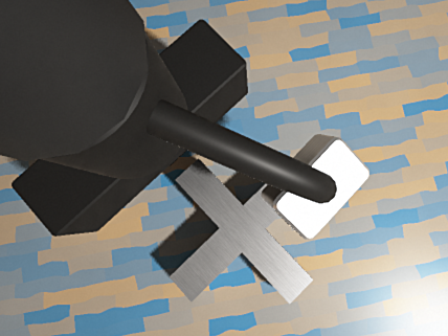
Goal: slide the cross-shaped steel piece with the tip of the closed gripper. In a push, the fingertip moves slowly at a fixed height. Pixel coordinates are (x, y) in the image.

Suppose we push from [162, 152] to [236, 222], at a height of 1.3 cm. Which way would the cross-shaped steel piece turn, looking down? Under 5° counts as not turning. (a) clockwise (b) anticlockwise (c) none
c
